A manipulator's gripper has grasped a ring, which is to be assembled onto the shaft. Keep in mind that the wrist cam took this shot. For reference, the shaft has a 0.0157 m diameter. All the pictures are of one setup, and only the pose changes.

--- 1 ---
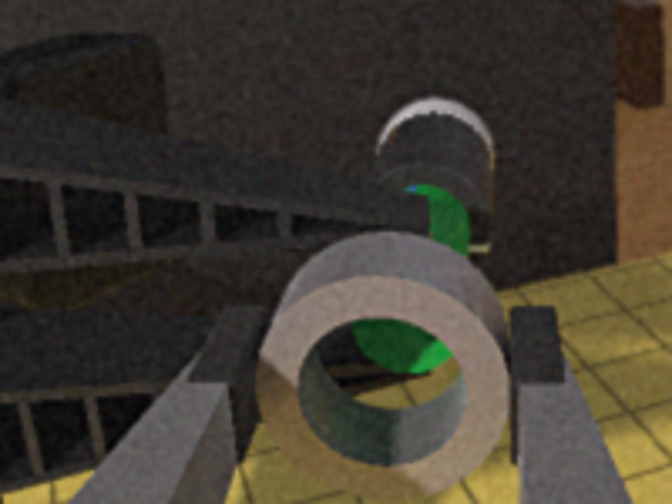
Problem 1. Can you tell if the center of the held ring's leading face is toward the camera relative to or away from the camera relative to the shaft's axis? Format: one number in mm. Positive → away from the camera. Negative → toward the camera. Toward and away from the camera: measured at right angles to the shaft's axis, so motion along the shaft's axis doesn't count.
0

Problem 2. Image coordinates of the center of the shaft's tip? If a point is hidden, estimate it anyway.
[408, 322]

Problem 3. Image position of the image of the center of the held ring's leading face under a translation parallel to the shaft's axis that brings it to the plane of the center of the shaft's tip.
[395, 320]

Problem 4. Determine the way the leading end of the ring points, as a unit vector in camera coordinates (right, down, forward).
[0.00, -0.43, 0.90]

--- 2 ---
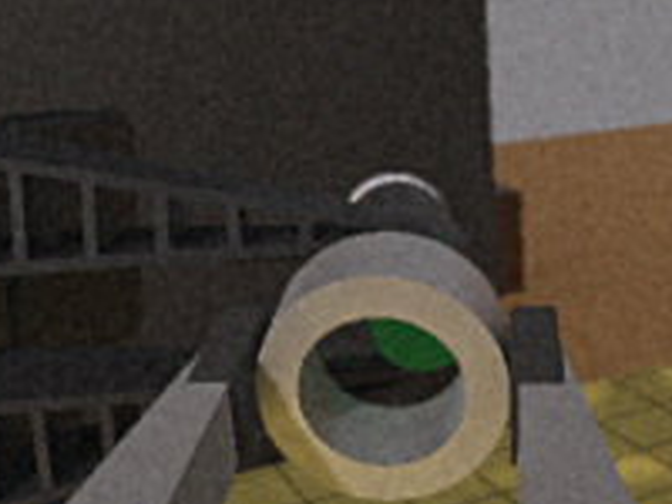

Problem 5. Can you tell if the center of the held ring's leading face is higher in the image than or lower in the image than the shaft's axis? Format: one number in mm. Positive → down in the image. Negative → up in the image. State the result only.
-1

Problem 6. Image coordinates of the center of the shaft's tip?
[423, 319]

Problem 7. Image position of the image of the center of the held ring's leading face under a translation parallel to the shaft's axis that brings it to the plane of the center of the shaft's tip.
[386, 313]

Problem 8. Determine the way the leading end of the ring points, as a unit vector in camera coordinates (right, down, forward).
[0.00, -0.43, 0.90]

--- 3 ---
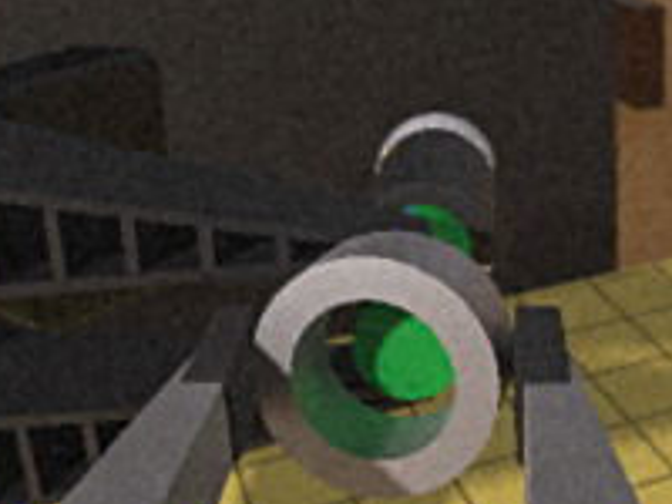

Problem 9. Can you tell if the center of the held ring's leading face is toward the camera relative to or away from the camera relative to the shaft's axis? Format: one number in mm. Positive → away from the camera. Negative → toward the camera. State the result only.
-2

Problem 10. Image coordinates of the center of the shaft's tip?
[409, 349]

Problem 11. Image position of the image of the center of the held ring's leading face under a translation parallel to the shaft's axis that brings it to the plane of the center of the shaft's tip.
[401, 333]

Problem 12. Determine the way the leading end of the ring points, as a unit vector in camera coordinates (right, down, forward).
[0.16, -0.29, 0.94]

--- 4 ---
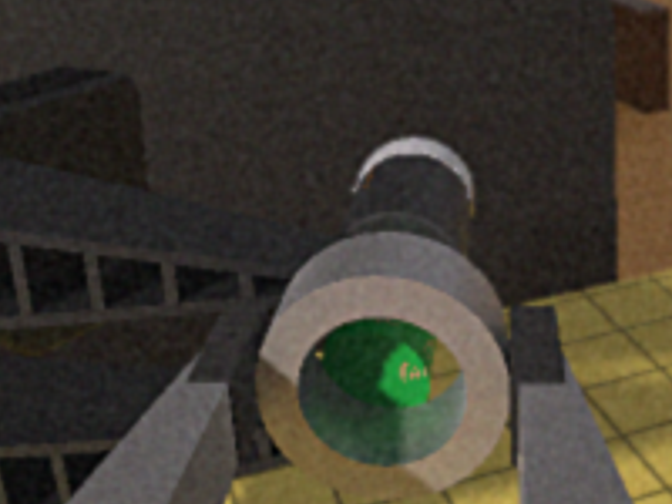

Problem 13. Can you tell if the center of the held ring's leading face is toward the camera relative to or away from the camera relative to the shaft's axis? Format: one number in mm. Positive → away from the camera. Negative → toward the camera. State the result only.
-7

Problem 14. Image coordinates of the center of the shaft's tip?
[372, 385]

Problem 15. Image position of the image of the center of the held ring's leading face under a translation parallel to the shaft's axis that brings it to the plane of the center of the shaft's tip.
[391, 339]

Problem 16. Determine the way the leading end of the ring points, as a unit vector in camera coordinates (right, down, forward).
[0.00, -0.43, 0.90]

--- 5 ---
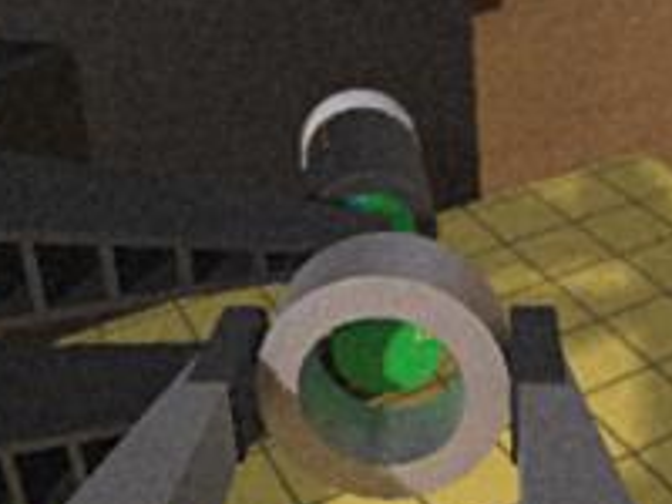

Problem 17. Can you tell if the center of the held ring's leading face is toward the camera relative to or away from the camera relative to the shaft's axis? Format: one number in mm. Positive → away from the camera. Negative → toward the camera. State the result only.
-6

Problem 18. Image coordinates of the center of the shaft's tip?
[388, 348]

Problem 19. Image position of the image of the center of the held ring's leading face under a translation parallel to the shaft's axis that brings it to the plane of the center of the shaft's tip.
[386, 308]

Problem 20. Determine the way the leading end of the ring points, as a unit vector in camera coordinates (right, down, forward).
[0.00, -0.43, 0.90]

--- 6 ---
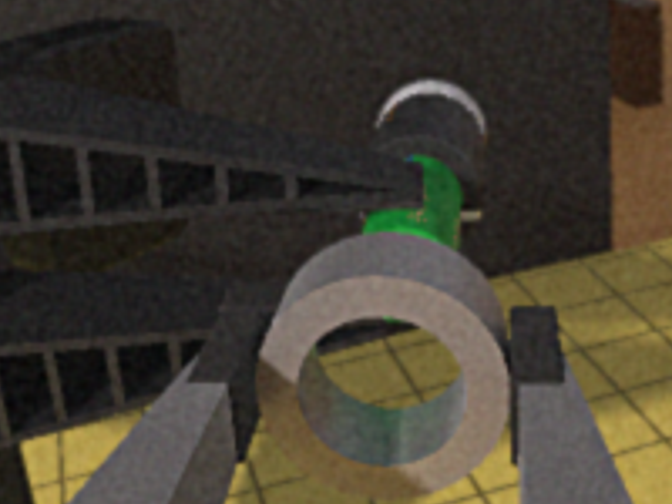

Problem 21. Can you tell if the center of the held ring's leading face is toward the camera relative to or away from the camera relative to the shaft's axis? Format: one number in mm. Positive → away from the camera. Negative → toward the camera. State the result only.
0

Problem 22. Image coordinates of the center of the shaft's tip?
[403, 275]

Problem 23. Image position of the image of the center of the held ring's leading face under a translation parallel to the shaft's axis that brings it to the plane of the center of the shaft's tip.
[403, 275]

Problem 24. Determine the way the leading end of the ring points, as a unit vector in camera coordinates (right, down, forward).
[0.00, -0.43, 0.90]

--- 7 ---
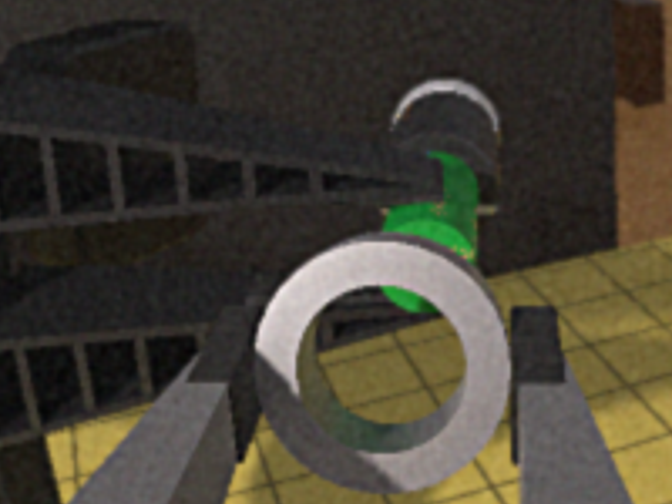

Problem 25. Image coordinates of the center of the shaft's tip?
[425, 267]

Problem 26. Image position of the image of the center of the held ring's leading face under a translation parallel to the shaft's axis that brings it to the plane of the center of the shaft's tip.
[406, 266]

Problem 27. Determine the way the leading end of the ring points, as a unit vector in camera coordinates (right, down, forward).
[-0.01, -0.16, 0.99]

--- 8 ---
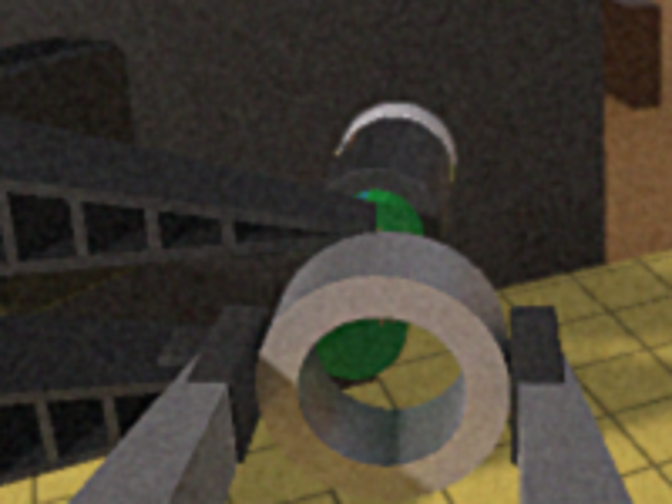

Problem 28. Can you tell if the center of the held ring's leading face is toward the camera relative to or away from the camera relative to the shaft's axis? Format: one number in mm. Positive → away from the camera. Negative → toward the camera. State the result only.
-3

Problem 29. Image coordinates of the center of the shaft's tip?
[350, 329]

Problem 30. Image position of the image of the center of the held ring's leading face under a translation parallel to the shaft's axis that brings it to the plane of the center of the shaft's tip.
[394, 322]

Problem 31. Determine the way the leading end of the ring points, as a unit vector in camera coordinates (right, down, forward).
[0.00, -0.43, 0.90]
